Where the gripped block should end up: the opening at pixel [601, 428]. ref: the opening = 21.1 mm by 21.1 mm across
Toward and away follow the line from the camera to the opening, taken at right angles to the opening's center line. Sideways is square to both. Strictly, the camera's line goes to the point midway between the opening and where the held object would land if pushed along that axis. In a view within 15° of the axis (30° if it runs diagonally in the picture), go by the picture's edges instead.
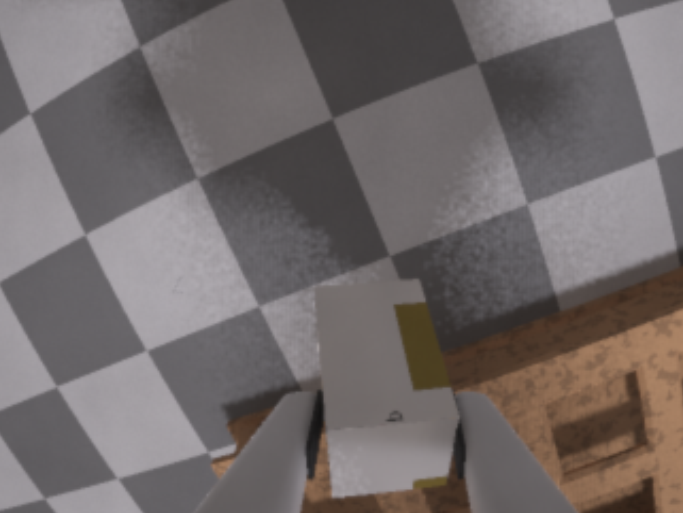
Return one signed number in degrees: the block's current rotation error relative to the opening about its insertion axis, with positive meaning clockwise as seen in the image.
20
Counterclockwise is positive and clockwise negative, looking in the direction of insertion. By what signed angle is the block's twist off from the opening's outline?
-20°
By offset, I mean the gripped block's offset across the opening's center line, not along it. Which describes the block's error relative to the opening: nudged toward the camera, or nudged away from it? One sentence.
It's nudged toward the camera.
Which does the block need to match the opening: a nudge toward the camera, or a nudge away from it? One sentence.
It needs a nudge away from the camera.
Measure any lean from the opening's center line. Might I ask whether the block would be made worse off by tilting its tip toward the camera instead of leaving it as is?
Yes
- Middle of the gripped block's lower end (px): (366, 321)
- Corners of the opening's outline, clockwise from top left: (545, 407), (638, 372), (650, 447), (564, 479)
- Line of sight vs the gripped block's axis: 43 deg
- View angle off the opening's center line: 40 deg
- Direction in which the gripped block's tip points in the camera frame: [-0.14, -0.64, 0.76]
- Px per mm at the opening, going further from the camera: 3.5
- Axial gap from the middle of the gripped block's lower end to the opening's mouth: 15.0 mm
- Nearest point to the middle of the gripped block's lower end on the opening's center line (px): (624, 470)
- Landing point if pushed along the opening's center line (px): (368, 288)
